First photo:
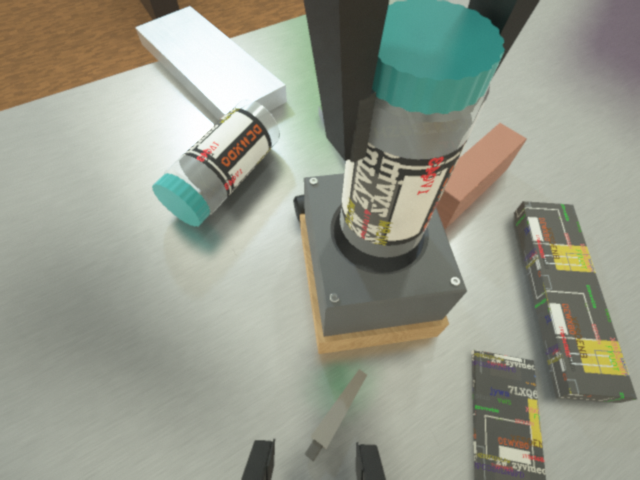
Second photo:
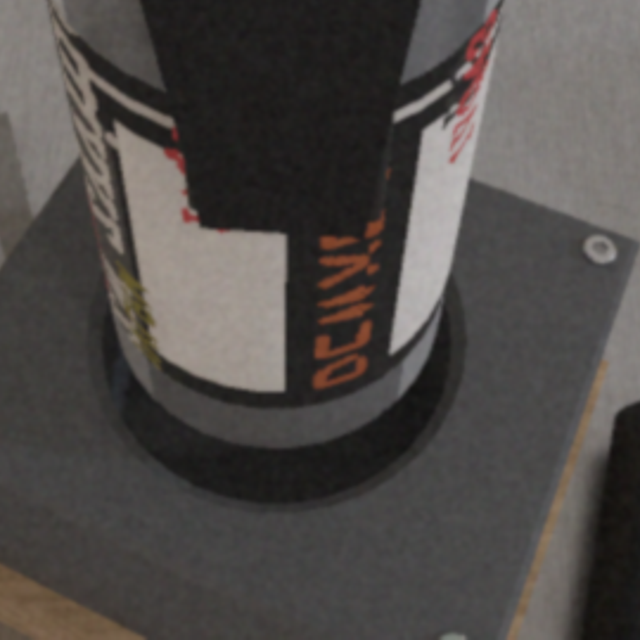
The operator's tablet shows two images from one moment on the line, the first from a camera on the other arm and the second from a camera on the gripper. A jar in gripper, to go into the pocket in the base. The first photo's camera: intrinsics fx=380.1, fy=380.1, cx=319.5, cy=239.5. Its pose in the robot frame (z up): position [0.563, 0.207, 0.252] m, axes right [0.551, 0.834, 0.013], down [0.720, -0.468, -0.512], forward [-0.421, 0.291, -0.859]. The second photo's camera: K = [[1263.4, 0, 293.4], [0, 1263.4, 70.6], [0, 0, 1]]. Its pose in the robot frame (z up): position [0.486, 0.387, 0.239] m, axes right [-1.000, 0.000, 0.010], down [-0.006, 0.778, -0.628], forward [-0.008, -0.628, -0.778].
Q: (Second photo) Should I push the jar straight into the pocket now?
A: Yes. It's lined up and straight, so slide it straight in.
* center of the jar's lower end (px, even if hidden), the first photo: (381, 222)
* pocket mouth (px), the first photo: (379, 230)
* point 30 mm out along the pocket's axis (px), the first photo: (388, 197)
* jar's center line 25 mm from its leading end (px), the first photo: (389, 194)
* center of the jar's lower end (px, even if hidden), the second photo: (276, 298)
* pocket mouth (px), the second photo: (276, 324)
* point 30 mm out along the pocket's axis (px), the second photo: (276, 213)
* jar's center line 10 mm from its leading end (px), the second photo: (276, 262)
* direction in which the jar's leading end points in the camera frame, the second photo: [-0.01, 0.63, 0.78]
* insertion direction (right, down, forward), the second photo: [-0.01, 0.63, 0.78]
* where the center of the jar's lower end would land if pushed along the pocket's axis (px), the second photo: (276, 324)
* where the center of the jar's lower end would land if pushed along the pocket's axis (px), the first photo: (379, 230)
